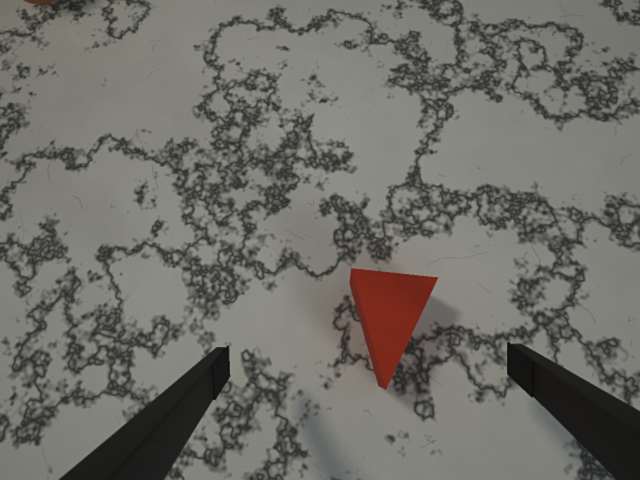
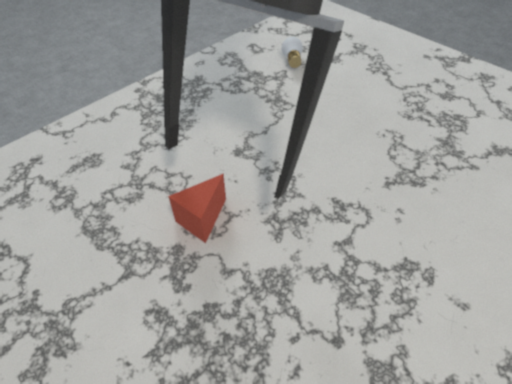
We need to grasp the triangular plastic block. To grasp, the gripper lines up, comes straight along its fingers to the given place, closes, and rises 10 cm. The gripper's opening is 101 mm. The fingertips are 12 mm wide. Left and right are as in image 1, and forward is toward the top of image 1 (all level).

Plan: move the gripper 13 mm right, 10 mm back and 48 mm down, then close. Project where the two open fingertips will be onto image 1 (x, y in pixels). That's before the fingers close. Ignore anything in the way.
[279, 385] and [499, 383]

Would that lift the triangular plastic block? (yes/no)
yes

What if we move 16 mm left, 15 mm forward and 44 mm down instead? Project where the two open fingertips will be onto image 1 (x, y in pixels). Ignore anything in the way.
[220, 330] and [434, 327]

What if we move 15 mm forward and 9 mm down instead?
[237, 323] and [493, 320]

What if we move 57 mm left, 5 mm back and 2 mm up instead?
[74, 375] and [349, 373]
